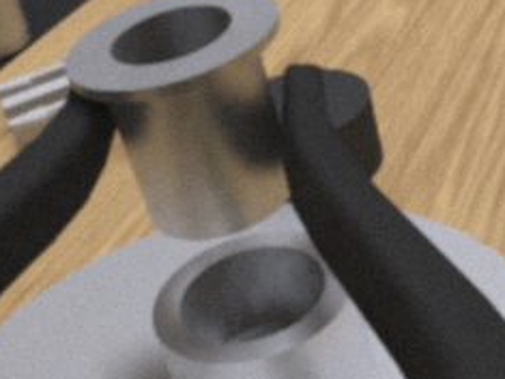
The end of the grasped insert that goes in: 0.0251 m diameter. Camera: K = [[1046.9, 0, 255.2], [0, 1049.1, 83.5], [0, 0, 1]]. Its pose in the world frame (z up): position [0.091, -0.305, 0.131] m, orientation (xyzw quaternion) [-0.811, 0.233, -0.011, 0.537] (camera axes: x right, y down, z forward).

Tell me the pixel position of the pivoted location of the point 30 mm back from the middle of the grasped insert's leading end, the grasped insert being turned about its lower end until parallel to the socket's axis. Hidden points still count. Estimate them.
(173, 31)

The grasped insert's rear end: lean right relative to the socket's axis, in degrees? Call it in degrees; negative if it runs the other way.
-1.0

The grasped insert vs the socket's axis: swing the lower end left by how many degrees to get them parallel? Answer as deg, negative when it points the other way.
1.0

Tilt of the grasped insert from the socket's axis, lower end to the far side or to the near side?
Far side

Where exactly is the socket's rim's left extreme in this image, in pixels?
(179, 314)

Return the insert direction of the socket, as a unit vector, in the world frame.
[0.00, 0.00, -1.00]

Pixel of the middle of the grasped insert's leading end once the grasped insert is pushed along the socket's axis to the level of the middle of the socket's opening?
(246, 277)

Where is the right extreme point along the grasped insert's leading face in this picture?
(293, 170)

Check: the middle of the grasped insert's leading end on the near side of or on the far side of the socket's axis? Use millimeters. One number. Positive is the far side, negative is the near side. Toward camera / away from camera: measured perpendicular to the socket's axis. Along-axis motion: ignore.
4.6

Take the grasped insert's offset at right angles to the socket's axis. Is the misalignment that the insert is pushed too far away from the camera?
Yes

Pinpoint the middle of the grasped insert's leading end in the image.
(221, 193)

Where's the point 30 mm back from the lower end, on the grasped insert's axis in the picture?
(170, 34)

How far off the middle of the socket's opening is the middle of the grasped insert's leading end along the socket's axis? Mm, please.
17.4 mm

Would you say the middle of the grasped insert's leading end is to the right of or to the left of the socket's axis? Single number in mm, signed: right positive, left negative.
-0.2

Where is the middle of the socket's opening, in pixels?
(252, 291)

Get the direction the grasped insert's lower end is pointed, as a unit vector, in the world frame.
[0.02, 0.02, -1.00]

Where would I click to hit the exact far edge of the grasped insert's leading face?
(210, 157)

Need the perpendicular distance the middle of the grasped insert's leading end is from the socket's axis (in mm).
4.6 mm

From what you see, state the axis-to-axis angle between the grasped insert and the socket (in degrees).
1.9 degrees
